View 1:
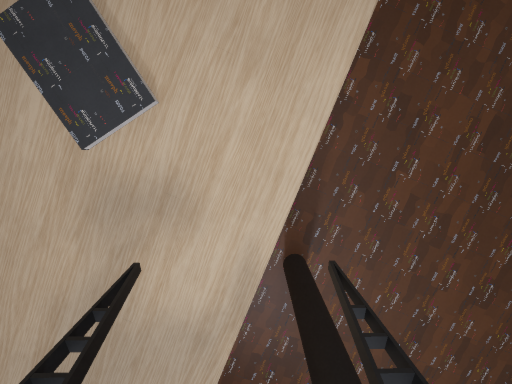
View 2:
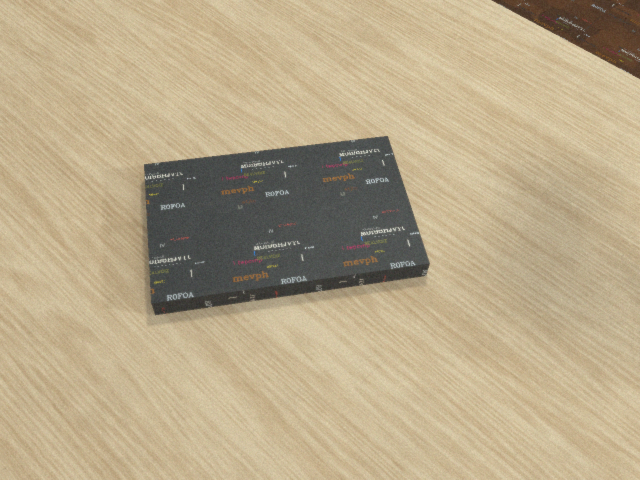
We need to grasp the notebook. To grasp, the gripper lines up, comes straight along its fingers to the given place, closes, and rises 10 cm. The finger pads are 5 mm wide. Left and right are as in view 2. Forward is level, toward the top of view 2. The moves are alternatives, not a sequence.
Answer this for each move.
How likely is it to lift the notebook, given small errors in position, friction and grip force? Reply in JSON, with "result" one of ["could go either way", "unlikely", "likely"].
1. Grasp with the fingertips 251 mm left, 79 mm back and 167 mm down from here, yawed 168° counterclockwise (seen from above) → {"result": "unlikely"}
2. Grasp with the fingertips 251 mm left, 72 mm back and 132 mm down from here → {"result": "unlikely"}
